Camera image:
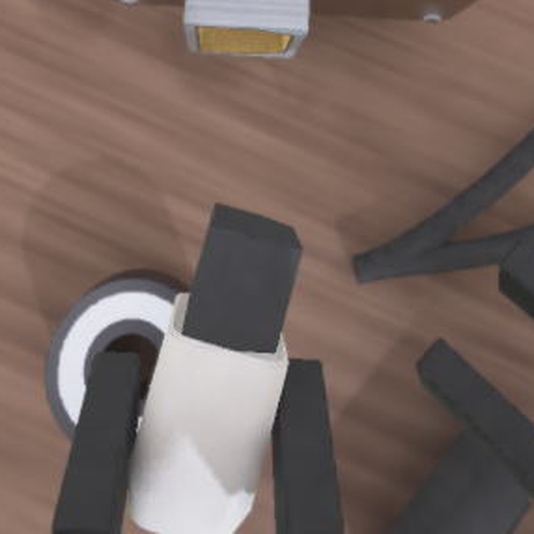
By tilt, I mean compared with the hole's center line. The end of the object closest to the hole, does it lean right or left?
It leans right.
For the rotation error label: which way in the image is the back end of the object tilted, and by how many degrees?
Left, 13°
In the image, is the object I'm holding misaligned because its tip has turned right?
Yes
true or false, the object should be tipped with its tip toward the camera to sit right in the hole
false
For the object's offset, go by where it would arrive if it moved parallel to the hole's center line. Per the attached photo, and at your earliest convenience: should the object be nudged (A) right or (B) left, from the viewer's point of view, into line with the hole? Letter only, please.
B
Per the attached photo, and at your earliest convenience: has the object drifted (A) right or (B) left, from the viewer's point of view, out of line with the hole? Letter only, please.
A
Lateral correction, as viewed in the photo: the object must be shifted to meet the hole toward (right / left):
Left
